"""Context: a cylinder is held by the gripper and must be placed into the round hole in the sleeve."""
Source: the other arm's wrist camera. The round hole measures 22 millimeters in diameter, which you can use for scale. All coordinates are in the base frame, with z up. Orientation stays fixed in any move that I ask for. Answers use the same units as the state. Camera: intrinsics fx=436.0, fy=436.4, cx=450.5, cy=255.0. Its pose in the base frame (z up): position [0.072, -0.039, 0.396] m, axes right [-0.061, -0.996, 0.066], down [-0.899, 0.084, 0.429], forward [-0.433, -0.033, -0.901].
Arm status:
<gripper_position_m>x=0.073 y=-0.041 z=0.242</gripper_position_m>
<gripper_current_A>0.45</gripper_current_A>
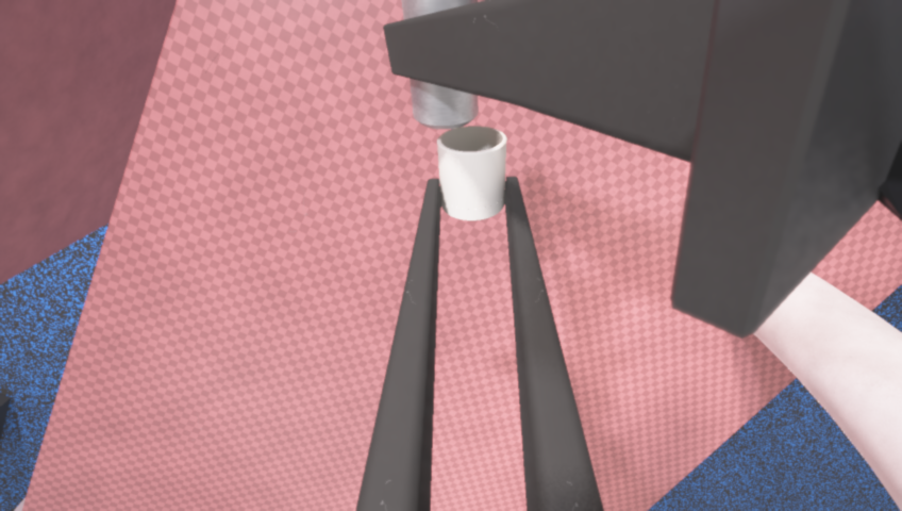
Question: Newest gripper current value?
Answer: 0.45 A
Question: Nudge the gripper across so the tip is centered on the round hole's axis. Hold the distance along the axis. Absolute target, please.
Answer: x=0.073 y=-0.050 z=0.240
